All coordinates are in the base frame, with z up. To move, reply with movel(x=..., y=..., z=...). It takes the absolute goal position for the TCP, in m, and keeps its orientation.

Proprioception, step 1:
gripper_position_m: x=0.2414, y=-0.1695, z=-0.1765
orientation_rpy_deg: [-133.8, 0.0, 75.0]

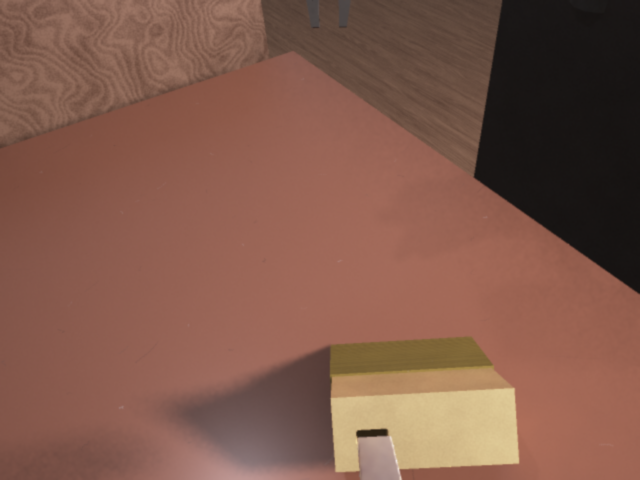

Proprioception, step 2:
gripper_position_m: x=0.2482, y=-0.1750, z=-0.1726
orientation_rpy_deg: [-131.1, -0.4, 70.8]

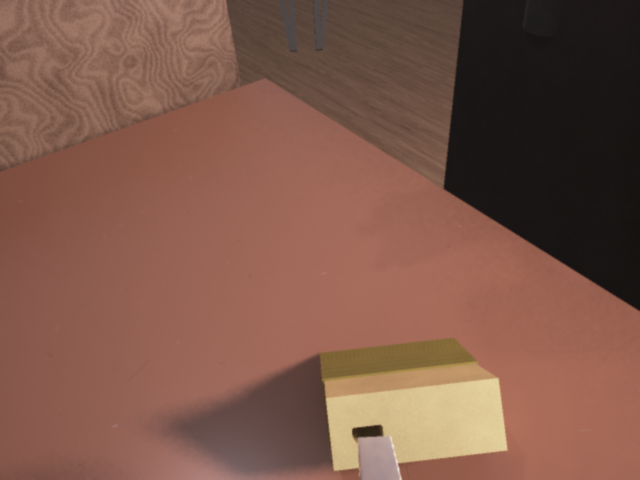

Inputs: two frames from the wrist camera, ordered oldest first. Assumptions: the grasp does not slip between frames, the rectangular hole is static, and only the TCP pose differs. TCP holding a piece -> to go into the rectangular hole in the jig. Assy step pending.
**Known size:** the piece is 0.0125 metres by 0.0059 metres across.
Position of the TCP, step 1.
x=0.2414, y=-0.1695, z=-0.1765
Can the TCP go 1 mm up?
movel(x=0.2482, y=-0.1750, z=-0.1716)
